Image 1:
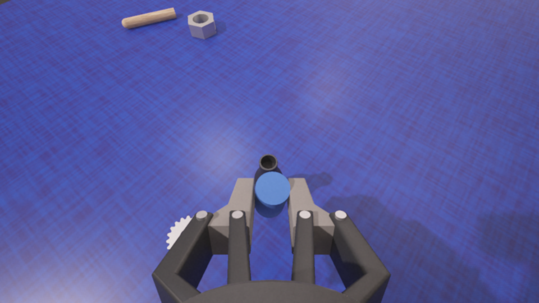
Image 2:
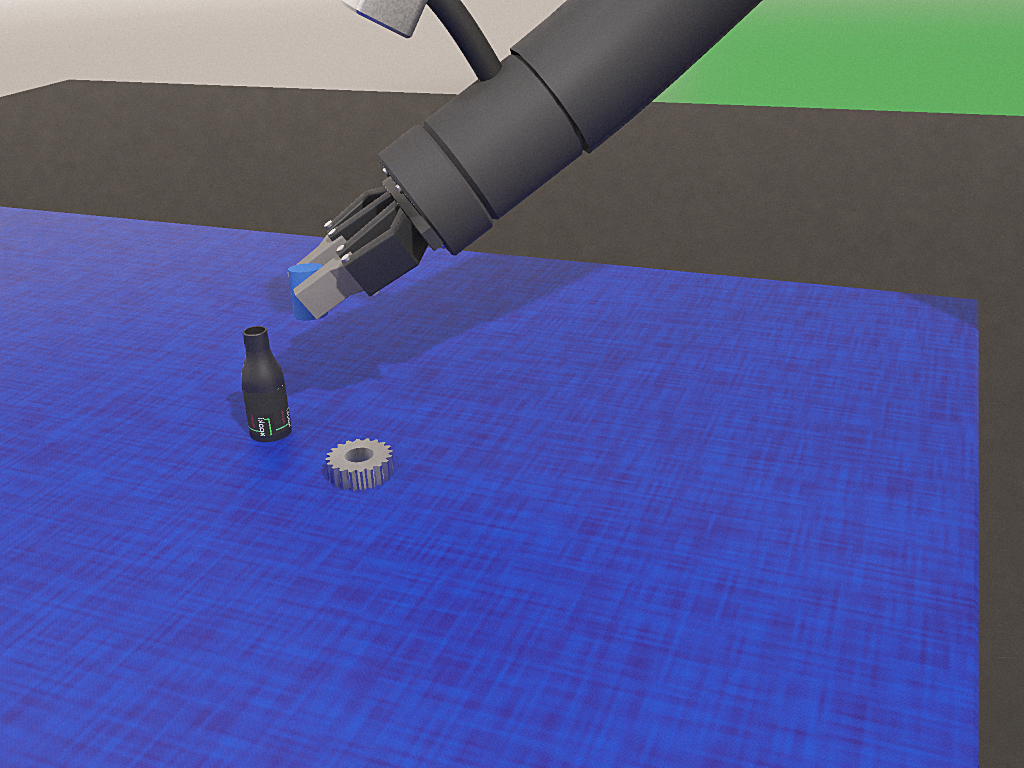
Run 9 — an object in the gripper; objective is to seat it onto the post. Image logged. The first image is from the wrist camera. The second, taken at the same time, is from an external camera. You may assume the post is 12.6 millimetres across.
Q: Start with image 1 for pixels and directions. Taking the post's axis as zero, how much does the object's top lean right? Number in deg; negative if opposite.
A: 5

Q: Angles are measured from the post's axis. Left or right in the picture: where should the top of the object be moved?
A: Left

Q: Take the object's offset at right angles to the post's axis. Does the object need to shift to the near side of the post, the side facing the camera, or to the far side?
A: far

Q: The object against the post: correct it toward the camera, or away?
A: away
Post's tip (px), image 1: x=268, y=161
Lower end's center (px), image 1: x=269, y=203
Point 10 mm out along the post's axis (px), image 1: x=268, y=154
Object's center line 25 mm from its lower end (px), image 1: x=272, y=188
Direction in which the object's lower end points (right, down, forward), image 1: [-0.08, 0.48, 0.87]
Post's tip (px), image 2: x=254, y=330
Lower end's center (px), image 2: x=311, y=315
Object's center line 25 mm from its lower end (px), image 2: x=305, y=268
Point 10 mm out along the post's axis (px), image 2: x=251, y=312
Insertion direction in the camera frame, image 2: [0.04, 0.90, 0.44]
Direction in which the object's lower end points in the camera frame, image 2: [0.05, 0.93, 0.37]
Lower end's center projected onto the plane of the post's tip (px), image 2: x=312, y=321
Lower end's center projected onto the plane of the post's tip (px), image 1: x=269, y=205

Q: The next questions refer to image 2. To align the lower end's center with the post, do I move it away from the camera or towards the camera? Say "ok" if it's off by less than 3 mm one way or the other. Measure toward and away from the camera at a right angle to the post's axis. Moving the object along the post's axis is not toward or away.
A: ok

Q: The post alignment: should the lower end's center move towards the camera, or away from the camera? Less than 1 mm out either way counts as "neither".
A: Towards

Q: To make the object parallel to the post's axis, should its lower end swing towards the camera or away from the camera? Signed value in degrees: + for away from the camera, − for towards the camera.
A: 5

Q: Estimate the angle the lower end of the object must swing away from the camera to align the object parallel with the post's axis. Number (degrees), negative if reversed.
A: 5
